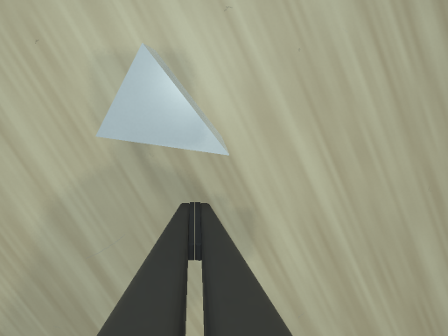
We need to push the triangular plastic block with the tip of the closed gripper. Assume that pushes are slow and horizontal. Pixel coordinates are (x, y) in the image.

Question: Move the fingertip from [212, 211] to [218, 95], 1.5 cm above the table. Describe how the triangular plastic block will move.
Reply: It slides, and turns counterclockwise by about 50° (seen from above).

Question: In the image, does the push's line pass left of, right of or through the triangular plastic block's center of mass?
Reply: Right of it

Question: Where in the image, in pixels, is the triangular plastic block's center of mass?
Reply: [161, 108]

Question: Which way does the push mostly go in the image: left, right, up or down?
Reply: up
